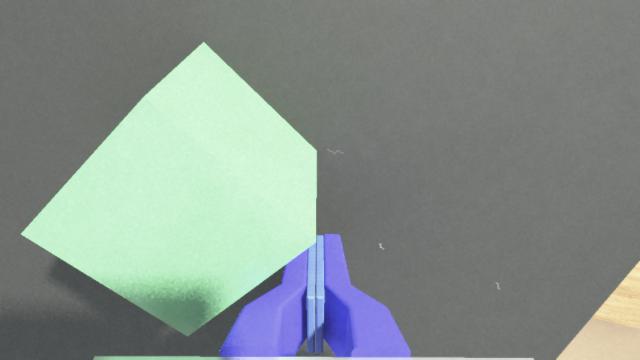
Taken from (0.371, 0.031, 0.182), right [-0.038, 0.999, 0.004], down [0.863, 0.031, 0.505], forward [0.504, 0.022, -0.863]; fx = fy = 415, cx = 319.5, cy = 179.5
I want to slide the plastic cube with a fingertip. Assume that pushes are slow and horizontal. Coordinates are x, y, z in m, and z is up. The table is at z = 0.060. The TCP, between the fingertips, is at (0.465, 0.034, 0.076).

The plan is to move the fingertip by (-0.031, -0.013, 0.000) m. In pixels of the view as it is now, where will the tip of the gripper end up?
(277, 180)

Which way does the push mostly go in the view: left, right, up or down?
up

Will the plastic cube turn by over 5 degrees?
Yes

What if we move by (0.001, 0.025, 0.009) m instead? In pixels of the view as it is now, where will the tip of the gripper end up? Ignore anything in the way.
(392, 286)

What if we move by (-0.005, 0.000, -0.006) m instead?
(316, 238)
